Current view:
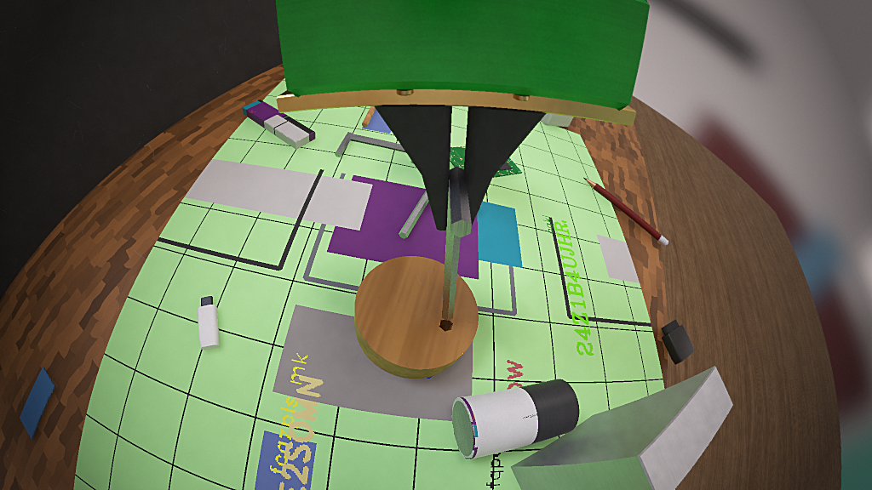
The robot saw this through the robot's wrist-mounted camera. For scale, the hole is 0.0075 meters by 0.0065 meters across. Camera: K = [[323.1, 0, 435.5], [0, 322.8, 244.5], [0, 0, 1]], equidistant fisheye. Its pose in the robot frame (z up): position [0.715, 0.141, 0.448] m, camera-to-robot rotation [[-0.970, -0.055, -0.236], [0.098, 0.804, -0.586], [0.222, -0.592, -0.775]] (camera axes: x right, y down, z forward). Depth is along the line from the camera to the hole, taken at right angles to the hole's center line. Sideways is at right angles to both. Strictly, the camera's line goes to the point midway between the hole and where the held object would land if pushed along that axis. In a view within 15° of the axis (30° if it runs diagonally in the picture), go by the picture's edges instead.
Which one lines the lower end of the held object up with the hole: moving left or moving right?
Right
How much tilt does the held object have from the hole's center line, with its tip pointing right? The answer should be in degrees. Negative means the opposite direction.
16
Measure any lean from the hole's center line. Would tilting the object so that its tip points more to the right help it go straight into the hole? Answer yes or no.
no
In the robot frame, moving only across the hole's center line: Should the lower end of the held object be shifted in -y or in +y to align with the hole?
+y
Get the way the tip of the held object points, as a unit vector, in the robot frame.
[-0.18, 0.21, -0.96]
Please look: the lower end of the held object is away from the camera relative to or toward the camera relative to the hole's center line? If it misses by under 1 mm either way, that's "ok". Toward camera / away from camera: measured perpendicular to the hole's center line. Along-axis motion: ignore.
Away
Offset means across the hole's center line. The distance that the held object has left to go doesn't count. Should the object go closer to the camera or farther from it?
Closer
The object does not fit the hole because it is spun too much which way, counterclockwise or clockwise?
counterclockwise
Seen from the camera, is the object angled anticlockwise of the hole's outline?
Yes
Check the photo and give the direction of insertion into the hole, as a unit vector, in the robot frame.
[0.00, 0.00, -1.00]
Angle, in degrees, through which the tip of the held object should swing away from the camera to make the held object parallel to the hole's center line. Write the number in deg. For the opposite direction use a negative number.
4
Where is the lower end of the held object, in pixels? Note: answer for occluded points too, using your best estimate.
(447, 316)
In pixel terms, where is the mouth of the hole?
(446, 324)
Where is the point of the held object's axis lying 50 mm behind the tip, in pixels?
(452, 246)
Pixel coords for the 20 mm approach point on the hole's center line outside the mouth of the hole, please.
(456, 309)
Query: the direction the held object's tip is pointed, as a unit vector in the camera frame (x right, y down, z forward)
[-0.02, 0.75, 0.66]
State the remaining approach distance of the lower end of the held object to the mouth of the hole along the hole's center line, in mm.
4.7 mm
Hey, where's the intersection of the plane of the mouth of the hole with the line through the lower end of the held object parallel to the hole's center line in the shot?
(445, 319)
